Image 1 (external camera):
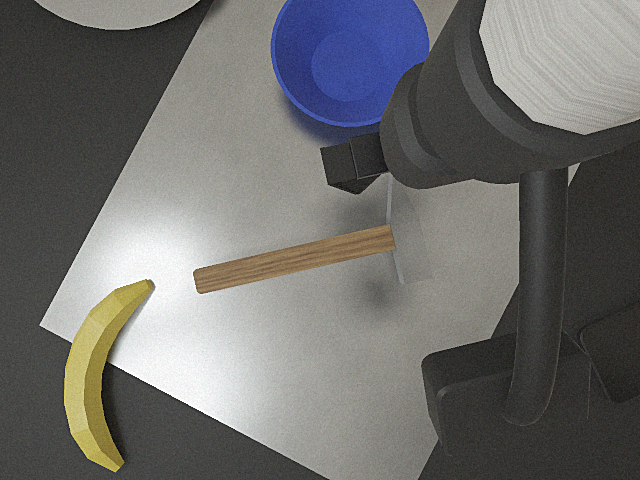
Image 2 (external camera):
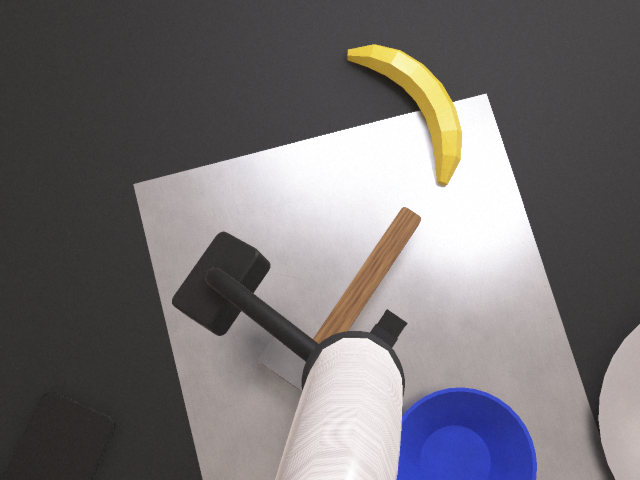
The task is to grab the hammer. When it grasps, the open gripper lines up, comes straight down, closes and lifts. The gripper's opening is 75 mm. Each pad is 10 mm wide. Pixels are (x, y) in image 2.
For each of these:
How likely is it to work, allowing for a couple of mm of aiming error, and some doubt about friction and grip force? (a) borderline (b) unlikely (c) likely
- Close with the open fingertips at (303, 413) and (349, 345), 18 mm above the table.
c
